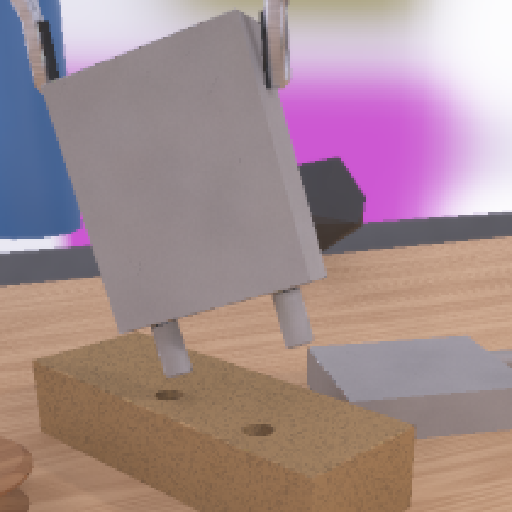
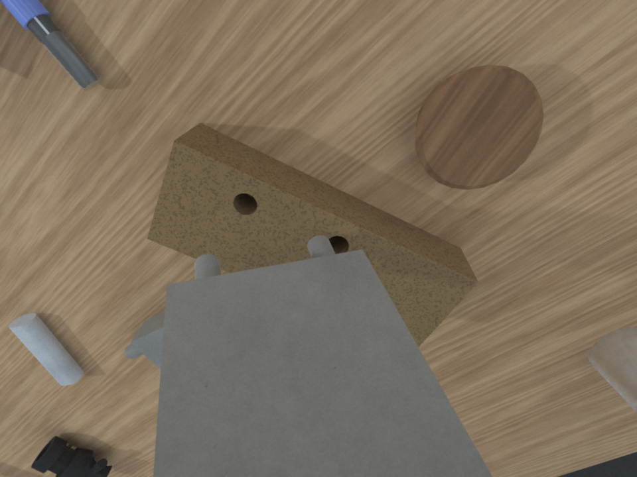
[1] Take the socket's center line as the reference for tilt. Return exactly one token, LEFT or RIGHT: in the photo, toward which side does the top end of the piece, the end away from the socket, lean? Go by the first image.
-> LEFT

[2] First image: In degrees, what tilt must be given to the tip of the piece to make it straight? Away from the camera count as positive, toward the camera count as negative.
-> +15°

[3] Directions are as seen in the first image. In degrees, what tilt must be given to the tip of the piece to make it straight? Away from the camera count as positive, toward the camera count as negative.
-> +15°

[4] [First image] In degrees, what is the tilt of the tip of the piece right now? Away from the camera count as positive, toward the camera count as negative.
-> -15°

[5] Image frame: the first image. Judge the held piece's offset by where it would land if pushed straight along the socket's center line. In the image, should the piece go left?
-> Yes

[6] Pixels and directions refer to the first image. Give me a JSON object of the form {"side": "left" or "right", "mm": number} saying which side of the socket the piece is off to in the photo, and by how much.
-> {"side": "right", "mm": 8.2}

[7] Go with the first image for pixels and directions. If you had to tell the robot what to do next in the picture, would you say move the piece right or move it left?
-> I'd say move it left.
